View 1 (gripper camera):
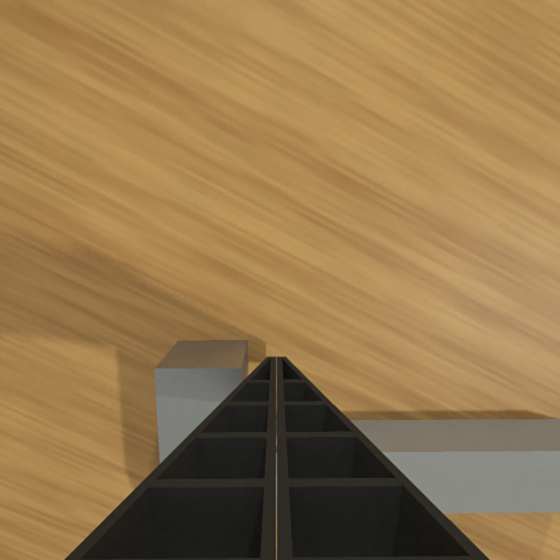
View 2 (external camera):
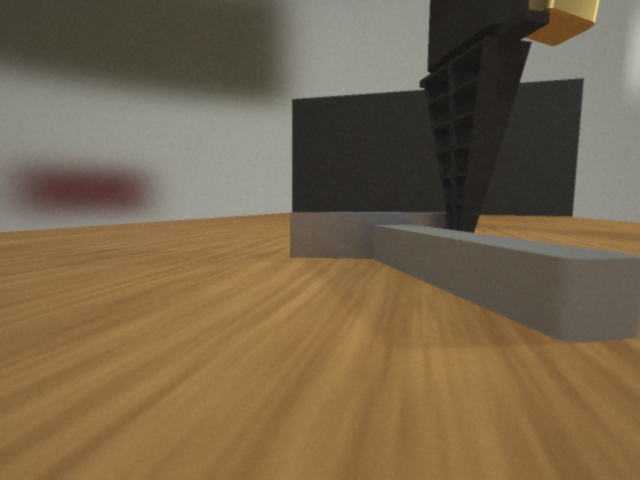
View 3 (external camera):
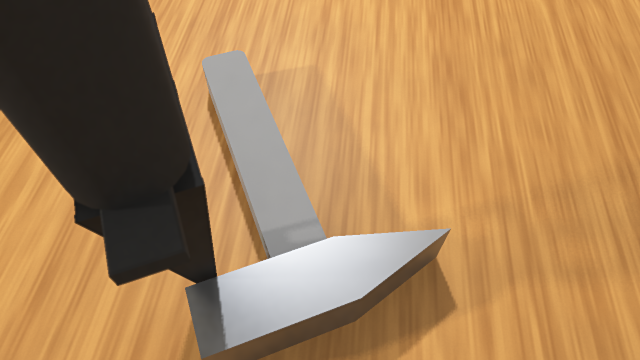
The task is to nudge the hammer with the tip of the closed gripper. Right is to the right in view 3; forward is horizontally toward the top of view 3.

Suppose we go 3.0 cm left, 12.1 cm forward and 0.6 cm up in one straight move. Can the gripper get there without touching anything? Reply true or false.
true
